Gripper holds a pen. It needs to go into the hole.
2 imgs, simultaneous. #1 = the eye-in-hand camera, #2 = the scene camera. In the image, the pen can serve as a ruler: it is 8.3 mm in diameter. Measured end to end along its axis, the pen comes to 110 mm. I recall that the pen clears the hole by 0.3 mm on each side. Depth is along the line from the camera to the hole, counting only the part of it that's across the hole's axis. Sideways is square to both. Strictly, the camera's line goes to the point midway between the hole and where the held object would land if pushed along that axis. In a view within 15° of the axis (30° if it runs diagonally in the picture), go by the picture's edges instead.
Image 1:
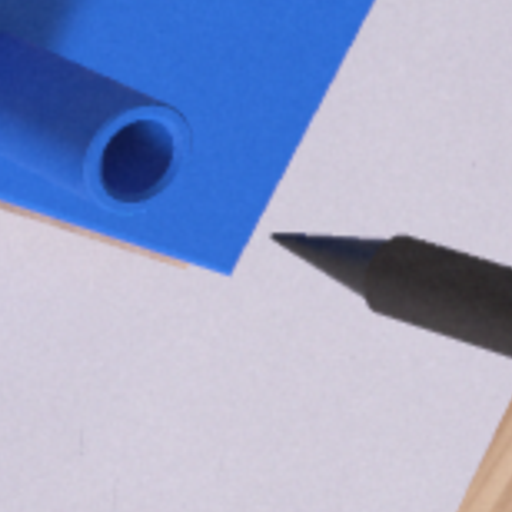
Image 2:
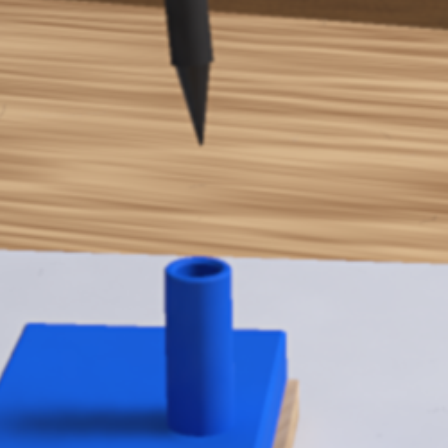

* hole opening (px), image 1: (141, 158)
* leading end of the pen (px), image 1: (272, 236)
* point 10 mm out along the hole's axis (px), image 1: (195, 184)
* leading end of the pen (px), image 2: (201, 145)
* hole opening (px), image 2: (197, 267)
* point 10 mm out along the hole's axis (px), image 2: (196, 219)
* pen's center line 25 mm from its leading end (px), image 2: (187, 16)
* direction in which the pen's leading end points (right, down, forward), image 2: [0.10, 0.99, 0.12]
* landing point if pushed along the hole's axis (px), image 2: (203, 269)
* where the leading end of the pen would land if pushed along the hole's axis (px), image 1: (133, 166)
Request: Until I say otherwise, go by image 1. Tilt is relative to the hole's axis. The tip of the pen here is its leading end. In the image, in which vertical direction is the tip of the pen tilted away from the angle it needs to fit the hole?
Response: Down
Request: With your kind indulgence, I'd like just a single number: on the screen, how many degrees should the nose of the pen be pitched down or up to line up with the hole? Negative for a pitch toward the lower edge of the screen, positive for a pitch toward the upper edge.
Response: +6.5°
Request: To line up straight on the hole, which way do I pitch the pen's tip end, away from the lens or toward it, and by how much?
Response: Away from the lens, 7.0°
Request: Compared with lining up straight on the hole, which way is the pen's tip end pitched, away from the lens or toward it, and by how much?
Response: Toward the lens, 7.0°
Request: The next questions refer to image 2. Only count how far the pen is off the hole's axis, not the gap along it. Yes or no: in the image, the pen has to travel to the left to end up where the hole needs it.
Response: Yes
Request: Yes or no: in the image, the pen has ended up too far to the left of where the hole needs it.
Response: No
